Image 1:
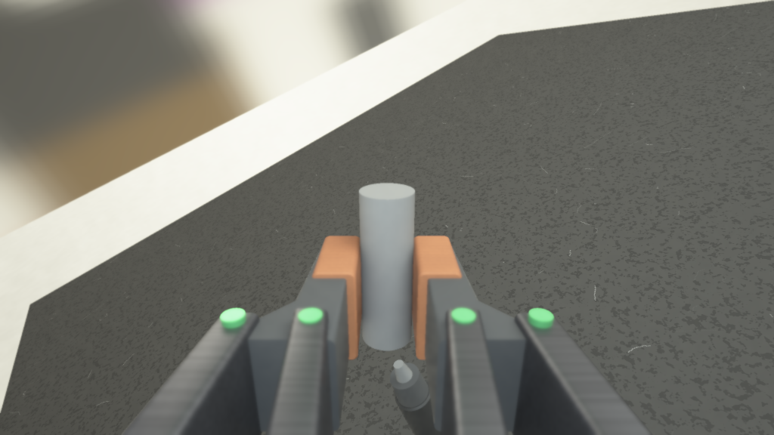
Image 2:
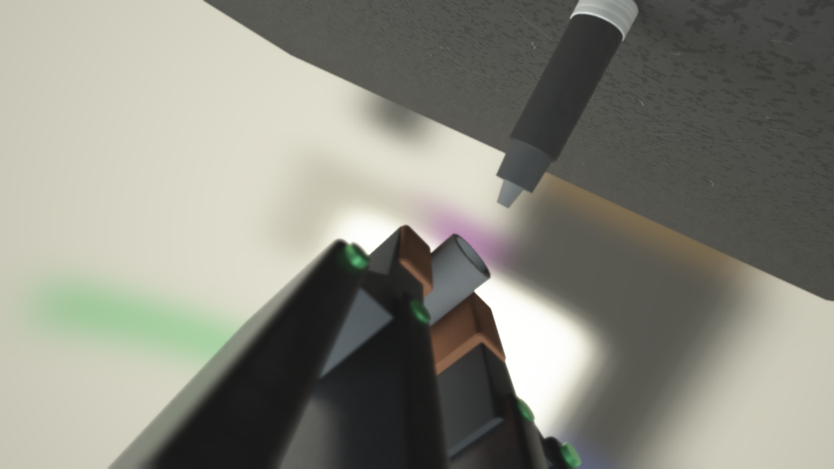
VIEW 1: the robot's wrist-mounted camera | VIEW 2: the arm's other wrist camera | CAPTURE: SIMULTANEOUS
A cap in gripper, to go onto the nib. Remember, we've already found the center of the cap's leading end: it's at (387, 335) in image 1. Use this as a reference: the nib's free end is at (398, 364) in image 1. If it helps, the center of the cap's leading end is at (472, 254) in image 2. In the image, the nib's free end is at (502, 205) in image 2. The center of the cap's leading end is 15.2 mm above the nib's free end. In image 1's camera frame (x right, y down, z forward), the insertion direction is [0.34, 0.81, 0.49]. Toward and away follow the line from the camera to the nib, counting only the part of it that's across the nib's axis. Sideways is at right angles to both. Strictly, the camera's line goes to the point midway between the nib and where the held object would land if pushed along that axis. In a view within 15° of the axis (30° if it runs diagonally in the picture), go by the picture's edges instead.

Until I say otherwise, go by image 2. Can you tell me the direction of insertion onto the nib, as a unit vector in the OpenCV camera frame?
[0.45, -0.88, -0.15]
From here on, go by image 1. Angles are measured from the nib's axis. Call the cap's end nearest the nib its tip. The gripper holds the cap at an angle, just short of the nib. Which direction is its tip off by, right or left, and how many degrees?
Left, 21.9 degrees
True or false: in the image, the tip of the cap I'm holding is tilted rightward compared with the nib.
False
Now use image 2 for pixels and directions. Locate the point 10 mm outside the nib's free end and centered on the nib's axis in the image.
(484, 238)
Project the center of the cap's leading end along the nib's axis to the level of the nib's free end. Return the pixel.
(499, 204)
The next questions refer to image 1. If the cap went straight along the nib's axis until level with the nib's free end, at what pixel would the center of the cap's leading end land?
(402, 366)
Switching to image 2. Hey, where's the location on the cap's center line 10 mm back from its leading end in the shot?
(444, 278)
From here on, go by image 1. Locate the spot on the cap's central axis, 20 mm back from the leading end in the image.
(387, 279)
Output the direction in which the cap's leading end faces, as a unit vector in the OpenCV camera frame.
[0.00, 0.94, 0.35]
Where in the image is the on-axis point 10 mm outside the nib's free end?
(388, 344)
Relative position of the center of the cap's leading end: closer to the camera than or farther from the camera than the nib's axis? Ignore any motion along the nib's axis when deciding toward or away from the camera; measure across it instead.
closer
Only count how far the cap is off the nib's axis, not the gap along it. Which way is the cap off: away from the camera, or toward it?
toward
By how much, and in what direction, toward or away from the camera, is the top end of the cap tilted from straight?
3.6° away from the camera
